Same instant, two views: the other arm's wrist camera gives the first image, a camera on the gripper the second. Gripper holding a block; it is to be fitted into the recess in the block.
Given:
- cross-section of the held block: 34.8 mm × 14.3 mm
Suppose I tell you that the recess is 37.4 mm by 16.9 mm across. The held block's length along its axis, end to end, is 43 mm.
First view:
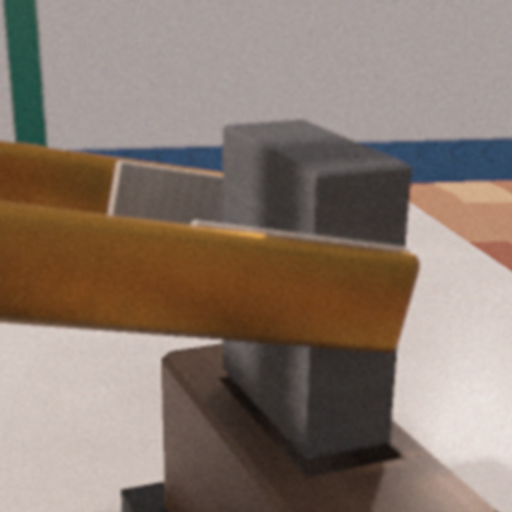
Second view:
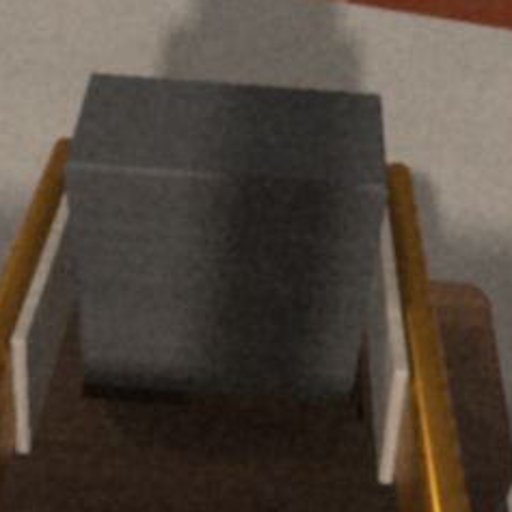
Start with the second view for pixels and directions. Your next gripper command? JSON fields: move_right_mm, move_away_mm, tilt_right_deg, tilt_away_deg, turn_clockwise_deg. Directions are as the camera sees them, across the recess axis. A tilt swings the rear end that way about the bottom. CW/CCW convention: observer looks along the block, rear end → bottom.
{"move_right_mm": 0.8, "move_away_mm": 0.5, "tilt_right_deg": 0, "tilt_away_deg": 0, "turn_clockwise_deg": 0}
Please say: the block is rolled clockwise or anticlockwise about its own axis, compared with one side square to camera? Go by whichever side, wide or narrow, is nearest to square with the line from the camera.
clockwise
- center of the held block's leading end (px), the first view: [300, 405]
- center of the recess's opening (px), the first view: [304, 414]
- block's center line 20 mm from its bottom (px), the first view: [304, 290]
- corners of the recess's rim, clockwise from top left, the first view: [217, 377], [303, 364], [406, 458], [305, 477]
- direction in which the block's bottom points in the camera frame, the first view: [0.00, 0.90, 0.43]
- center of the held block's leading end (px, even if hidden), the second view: [221, 344]
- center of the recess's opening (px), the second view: [226, 347]
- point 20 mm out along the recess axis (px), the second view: [231, 258]
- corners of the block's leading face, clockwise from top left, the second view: [108, 290], [342, 309], [344, 402], [89, 381]
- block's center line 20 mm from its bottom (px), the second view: [225, 253]
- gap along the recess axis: 2 mm
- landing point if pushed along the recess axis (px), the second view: [220, 350]
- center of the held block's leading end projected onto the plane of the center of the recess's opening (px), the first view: [299, 413]
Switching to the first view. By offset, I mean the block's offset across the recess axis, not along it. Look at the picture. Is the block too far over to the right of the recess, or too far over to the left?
left
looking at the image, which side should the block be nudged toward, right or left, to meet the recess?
right
